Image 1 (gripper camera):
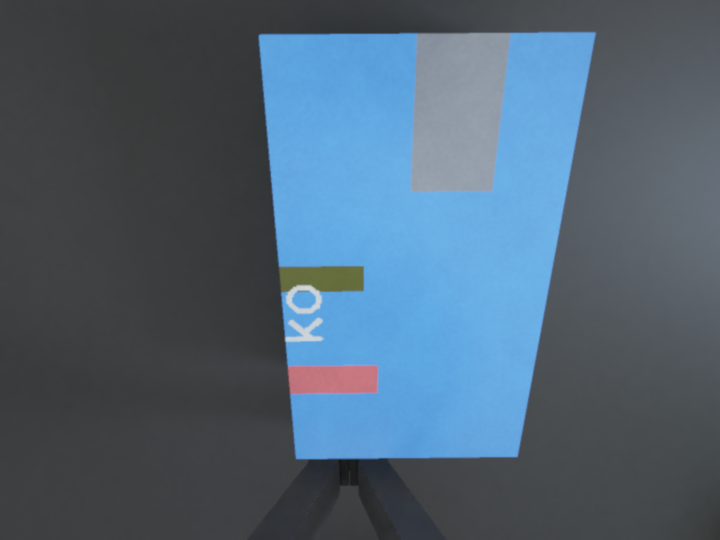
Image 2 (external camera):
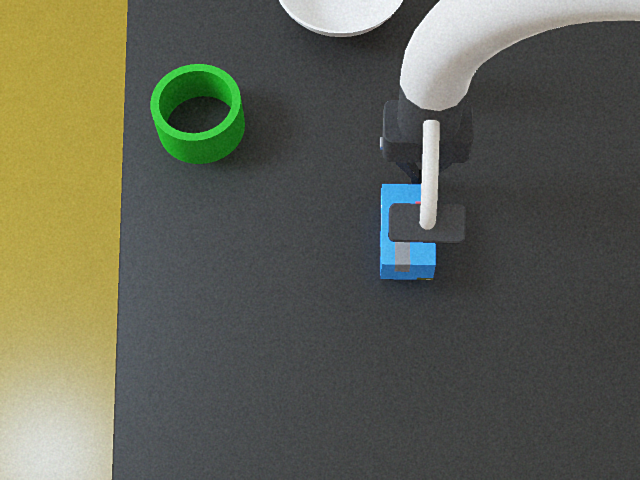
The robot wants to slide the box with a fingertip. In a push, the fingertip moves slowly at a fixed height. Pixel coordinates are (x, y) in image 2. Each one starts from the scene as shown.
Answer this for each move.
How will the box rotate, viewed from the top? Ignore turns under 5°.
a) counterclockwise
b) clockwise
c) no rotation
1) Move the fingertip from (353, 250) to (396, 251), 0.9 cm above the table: a
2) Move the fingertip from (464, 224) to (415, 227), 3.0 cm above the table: c
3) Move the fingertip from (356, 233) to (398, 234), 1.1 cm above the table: c
